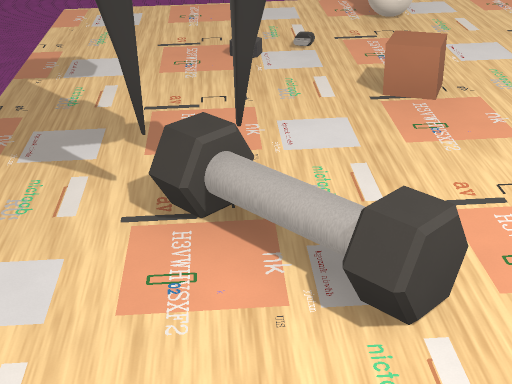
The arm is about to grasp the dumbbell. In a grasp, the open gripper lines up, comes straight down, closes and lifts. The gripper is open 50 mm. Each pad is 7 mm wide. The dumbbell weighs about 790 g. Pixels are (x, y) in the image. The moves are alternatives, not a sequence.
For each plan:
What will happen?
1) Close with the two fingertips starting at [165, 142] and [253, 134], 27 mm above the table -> It slips out as the fingers close.
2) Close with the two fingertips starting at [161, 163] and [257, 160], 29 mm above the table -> A finger hits the dumbbell on the way in.
